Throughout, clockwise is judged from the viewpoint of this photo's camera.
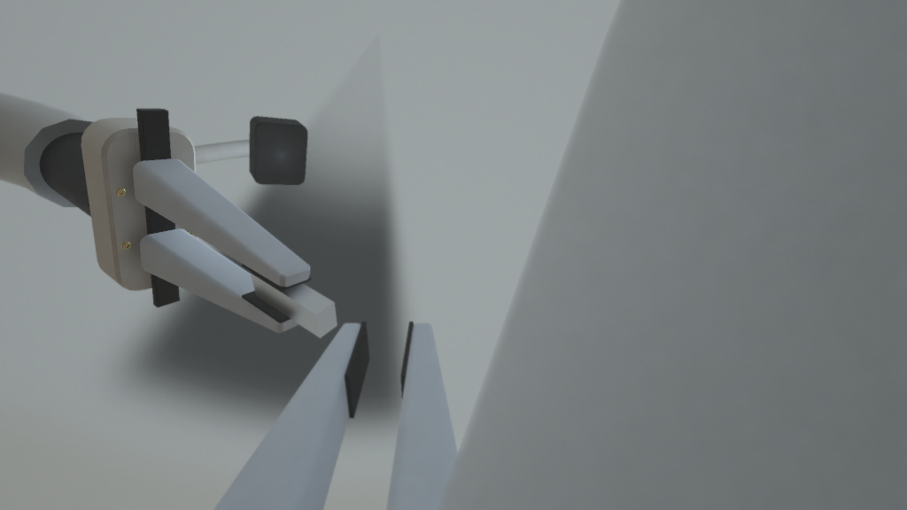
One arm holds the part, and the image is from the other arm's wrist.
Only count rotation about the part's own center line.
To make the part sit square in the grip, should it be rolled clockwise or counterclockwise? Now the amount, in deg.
Clockwise, 13 deg

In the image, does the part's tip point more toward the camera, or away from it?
Toward

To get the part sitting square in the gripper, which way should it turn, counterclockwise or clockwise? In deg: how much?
Clockwise, 13 deg
